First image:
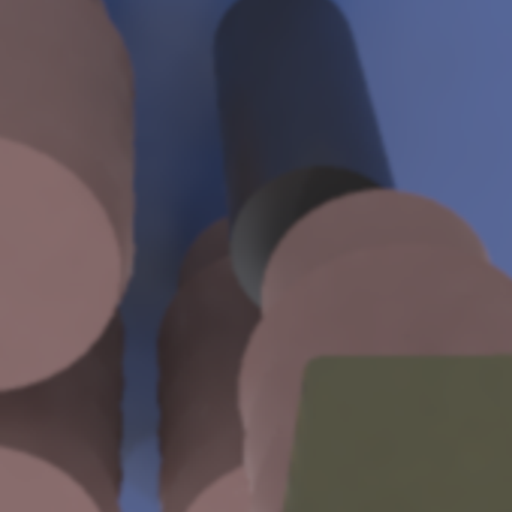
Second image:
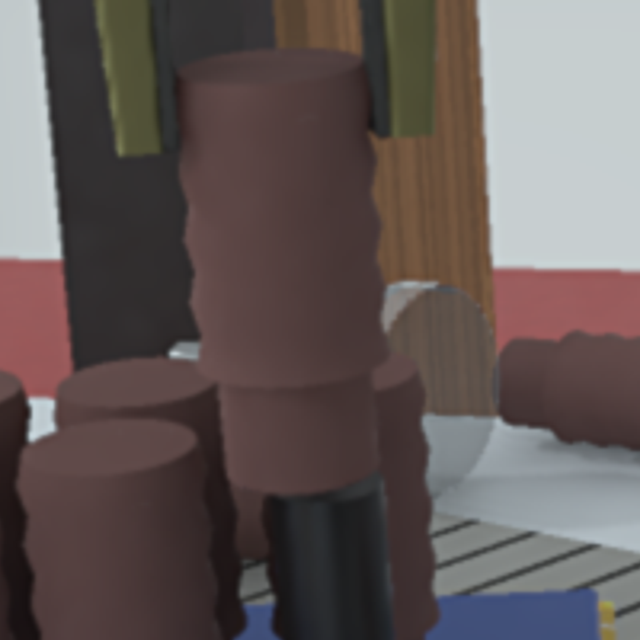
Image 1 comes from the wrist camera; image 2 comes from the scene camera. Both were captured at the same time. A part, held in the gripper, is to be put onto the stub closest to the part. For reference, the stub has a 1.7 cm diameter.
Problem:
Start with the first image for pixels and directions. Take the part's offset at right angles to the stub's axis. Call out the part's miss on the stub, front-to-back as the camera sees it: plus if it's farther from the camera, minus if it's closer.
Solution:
+4.0 mm

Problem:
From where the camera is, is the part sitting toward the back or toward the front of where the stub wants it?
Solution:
back

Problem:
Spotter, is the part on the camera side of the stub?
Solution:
No

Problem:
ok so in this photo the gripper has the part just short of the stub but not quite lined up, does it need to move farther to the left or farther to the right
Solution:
farther to the left
